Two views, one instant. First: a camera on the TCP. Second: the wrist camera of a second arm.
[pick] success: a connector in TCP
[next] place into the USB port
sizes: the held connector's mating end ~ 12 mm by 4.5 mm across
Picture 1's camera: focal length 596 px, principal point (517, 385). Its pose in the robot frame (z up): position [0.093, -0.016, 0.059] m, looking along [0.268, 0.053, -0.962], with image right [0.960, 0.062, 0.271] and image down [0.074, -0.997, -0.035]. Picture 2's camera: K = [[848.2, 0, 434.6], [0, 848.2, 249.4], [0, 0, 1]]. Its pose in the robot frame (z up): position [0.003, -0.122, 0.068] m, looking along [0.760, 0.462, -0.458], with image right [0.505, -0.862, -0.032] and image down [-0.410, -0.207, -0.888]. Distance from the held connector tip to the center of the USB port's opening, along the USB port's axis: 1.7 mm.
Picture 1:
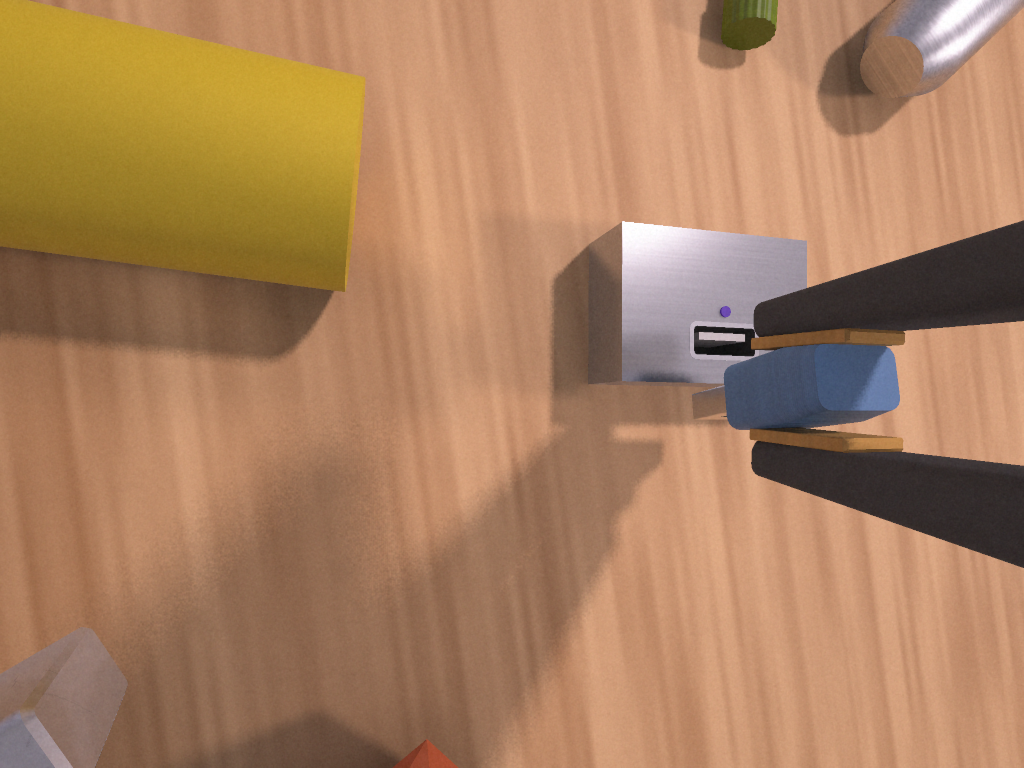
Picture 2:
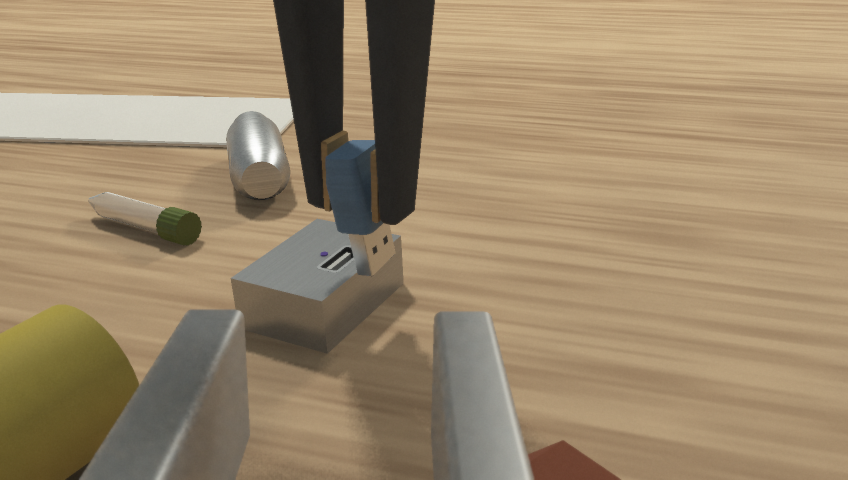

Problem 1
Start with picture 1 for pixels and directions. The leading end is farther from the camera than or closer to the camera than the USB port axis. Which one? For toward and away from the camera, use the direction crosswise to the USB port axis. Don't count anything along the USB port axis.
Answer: closer
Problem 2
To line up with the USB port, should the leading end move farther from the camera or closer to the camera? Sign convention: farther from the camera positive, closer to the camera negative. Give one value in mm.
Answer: 2.8
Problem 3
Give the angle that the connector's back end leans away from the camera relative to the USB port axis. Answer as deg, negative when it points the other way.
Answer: -2
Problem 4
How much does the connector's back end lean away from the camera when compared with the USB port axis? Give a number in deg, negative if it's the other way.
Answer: -2
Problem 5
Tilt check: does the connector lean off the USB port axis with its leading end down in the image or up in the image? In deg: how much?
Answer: down, 7 degrees
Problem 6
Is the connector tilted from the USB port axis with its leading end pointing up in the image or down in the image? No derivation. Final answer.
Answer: down
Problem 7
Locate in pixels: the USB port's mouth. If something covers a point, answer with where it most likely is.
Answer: (724, 341)
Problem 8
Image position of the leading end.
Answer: (722, 407)
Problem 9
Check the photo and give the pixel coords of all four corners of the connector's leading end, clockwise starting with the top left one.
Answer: (691, 394), (752, 394), (754, 419), (692, 419)
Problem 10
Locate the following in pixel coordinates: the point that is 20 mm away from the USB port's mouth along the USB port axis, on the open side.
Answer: (806, 327)
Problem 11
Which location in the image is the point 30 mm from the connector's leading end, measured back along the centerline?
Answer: (851, 378)
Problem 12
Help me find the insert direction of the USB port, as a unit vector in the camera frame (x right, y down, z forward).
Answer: [-0.27, 0.03, 0.96]
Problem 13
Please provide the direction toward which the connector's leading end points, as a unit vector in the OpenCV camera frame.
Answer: [-0.22, 0.16, 0.96]
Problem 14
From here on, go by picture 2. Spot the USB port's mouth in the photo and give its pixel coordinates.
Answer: (341, 258)
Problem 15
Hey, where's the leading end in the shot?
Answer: (377, 264)
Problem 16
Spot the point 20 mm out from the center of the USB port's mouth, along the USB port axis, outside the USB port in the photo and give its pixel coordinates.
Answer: (334, 187)
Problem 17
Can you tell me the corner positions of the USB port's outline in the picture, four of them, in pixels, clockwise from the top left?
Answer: (319, 267), (346, 246), (362, 250), (336, 271)
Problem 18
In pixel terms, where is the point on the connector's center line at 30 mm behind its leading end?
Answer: (352, 153)
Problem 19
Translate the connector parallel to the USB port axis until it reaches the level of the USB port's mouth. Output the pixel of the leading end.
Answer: (377, 270)
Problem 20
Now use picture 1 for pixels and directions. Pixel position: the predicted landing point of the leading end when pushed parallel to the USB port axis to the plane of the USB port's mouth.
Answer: (717, 407)
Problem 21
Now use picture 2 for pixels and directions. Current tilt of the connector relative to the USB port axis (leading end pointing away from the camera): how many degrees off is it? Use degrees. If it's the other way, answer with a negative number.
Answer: -1
